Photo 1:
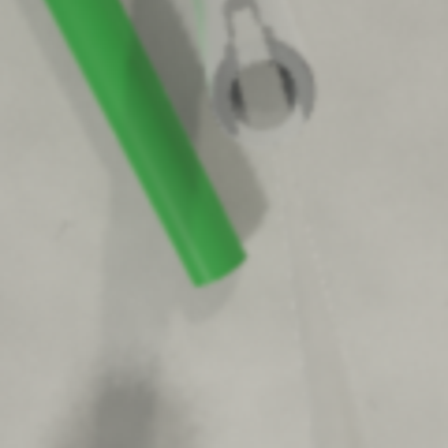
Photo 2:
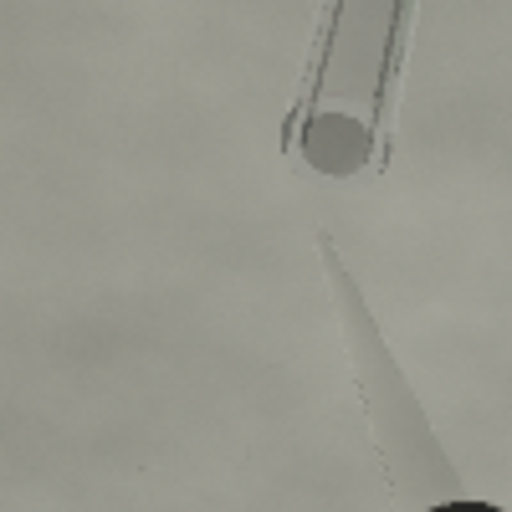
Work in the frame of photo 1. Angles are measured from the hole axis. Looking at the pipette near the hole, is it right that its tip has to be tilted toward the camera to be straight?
No
